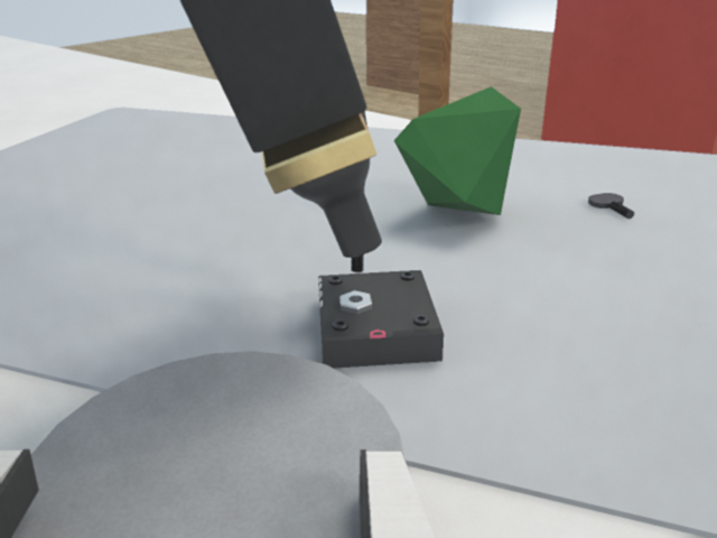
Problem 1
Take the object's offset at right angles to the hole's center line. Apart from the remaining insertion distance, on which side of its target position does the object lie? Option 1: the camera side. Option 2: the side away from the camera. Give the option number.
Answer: 2
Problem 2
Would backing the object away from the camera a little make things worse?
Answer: Yes
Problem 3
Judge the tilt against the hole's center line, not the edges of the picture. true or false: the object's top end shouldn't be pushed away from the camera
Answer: true
